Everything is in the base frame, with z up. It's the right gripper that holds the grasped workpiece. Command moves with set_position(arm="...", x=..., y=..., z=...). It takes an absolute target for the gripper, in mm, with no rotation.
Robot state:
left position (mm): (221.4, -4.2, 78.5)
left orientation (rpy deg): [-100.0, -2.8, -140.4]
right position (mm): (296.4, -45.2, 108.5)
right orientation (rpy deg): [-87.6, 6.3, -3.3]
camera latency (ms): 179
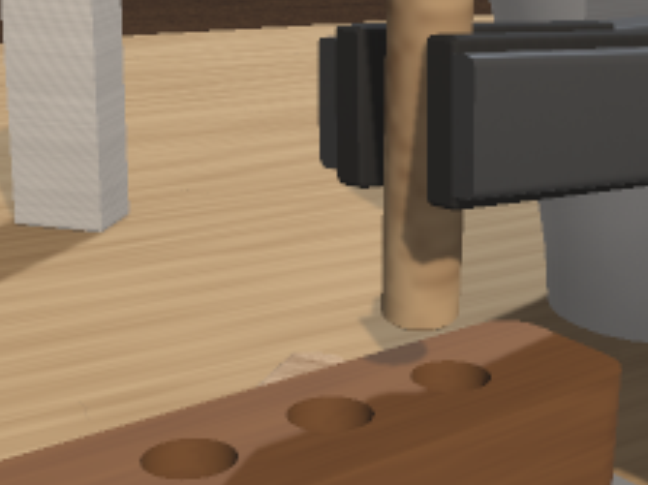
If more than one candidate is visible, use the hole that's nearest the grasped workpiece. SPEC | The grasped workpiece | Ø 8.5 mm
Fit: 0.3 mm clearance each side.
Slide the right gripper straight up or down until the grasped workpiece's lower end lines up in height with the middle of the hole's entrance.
set_position(arm="right", x=296.4, y=-45.2, z=100.7)
